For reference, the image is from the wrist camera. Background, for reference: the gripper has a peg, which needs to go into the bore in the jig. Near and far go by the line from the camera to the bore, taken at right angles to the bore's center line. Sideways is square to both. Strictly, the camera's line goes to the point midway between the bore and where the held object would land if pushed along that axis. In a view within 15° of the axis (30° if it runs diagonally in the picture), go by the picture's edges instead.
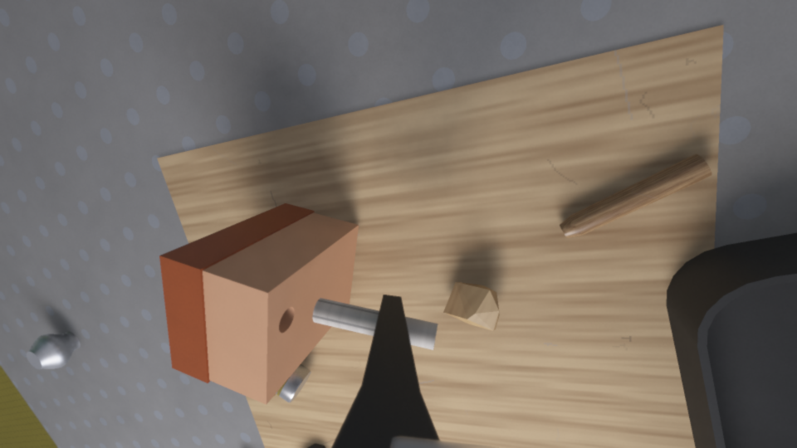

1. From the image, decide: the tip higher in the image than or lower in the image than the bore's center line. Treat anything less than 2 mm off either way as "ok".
Higher
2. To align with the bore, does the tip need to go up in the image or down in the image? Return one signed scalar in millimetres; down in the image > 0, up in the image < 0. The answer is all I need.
6.5
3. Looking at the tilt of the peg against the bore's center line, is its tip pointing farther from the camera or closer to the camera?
Closer
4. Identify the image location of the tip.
(318, 310)
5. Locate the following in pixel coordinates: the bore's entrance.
(286, 319)
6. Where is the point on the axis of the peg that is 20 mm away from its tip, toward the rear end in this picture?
(373, 322)
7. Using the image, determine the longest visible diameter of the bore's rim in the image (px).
28
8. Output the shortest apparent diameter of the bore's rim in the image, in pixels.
11
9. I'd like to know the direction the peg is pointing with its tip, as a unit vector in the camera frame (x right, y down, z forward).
[-0.97, -0.17, 0.17]
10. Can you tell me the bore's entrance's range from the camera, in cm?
13.1 cm
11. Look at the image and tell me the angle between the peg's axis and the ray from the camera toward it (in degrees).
70
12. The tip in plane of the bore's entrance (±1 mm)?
No
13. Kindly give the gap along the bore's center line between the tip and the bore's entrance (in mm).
9.2
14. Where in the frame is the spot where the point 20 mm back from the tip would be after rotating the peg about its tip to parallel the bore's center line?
(371, 328)
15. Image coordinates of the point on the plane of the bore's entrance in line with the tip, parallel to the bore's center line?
(295, 302)
